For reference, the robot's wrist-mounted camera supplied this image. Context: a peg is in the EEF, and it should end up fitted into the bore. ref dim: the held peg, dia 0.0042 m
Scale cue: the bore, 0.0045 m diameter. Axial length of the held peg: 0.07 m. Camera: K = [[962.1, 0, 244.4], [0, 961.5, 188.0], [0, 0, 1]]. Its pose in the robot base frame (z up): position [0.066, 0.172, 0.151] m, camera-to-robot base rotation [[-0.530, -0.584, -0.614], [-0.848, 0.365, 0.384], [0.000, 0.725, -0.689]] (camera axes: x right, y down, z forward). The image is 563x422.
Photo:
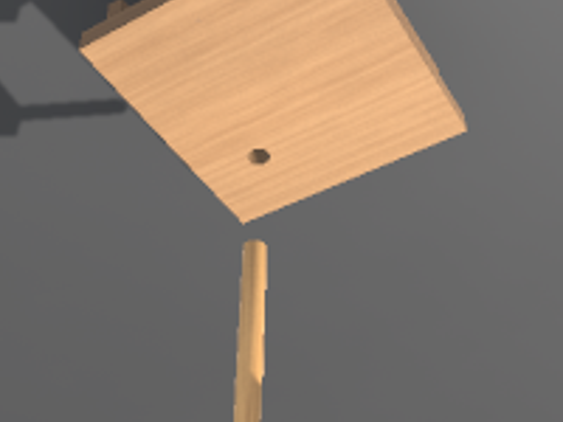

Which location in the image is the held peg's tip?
[254, 247]

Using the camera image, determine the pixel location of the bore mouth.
[258, 156]

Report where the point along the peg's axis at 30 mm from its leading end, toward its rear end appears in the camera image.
[248, 394]

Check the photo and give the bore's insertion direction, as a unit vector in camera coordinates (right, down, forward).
[0.00, -0.72, 0.69]

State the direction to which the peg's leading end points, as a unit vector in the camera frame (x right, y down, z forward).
[0.04, -0.72, 0.70]

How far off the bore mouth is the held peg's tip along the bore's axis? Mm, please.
25.0 mm

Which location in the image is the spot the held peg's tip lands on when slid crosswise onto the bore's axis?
[259, 255]

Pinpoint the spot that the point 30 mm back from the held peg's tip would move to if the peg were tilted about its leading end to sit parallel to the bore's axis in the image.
[256, 396]

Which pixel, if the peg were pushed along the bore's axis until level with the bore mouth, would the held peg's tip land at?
[253, 149]

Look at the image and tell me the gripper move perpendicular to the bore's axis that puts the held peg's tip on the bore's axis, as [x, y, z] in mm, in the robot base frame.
[-2.3, 0.4, 0.0]

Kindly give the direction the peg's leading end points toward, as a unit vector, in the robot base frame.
[-0.03, -0.03, -1.00]

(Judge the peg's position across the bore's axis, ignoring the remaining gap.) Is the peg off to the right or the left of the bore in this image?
The left

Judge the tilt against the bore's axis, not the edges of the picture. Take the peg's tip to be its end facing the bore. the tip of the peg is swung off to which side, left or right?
right

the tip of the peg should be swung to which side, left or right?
left

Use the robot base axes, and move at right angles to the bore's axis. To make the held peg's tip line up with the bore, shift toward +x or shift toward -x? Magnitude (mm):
-x, 2.3 mm

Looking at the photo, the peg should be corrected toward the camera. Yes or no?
No

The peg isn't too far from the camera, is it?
No, it isn't.
